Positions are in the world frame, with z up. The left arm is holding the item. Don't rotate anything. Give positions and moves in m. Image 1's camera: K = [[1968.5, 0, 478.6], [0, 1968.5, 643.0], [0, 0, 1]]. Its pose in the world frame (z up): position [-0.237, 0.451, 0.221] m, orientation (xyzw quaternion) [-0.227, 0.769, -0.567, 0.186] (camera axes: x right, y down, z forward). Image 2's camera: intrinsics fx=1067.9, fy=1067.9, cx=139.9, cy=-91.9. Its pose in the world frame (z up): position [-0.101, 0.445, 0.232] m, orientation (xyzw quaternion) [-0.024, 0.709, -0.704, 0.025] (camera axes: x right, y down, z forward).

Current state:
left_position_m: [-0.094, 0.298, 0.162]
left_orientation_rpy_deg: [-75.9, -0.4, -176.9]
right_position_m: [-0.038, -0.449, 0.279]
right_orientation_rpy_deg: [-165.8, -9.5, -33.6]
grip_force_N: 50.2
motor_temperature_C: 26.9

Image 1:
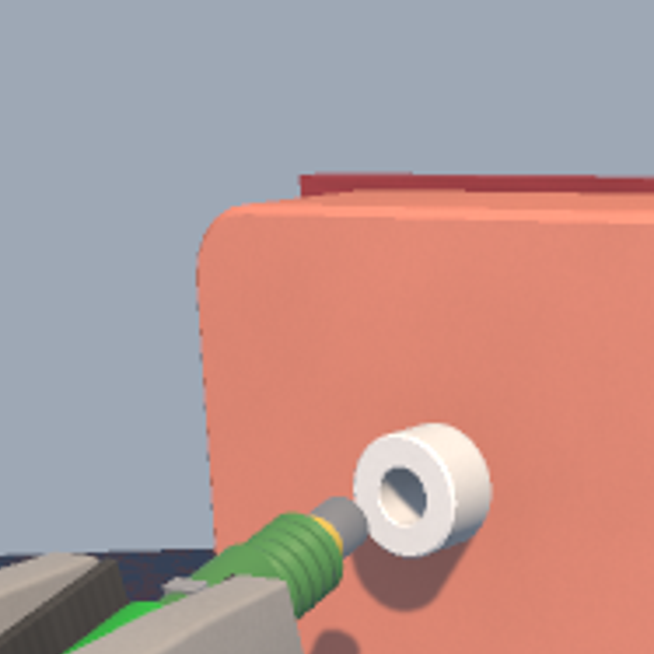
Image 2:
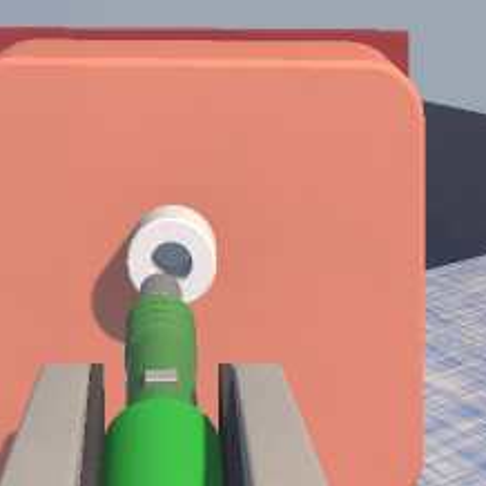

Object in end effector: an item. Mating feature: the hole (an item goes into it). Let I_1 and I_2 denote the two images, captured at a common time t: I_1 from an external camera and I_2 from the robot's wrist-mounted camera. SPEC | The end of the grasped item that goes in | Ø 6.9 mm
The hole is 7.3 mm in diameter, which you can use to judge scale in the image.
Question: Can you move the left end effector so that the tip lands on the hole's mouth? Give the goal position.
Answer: [-0.095, 0.288, 0.163]
